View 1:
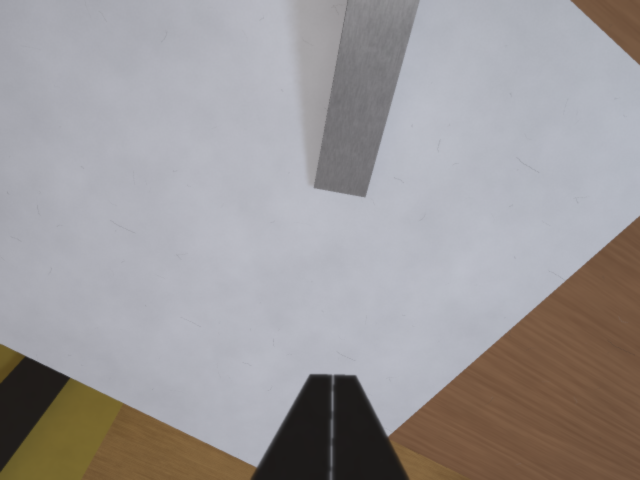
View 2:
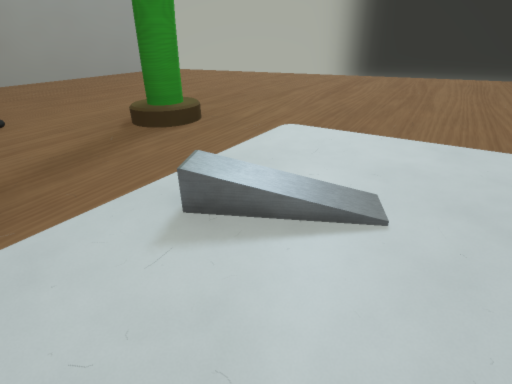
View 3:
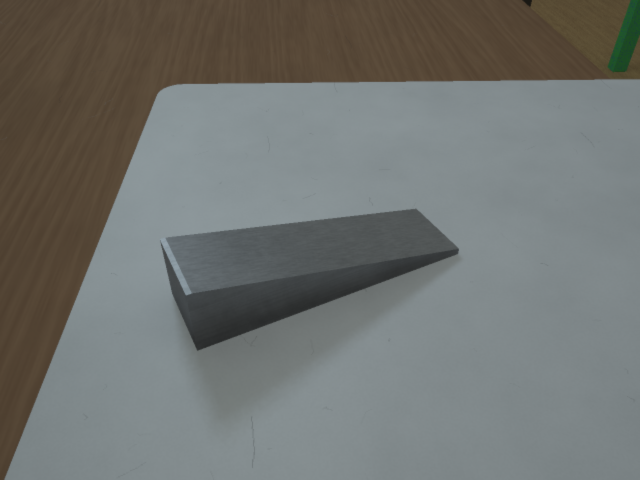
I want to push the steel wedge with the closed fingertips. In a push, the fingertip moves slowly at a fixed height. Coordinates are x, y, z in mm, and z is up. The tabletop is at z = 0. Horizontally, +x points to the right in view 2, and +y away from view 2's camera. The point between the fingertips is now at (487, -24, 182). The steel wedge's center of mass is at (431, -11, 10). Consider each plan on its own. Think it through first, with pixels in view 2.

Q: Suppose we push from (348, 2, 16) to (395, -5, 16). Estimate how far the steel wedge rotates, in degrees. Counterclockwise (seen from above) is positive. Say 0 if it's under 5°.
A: Center of mass: (257, 189)
Path: (127, 173) to (198, 177)
The line of the push goes through the center of mass.
That leaves almost no lever to turn it.
Answer: 0

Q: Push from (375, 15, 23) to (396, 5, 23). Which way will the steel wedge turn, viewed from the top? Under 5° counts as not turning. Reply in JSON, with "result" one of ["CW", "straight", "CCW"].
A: Center of mass: (257, 189)
Path: (172, 155) to (201, 160)
The line of the push goes through the center of mass.
That leaves almost no lever to turn it.
Answer: {"result": "straight"}
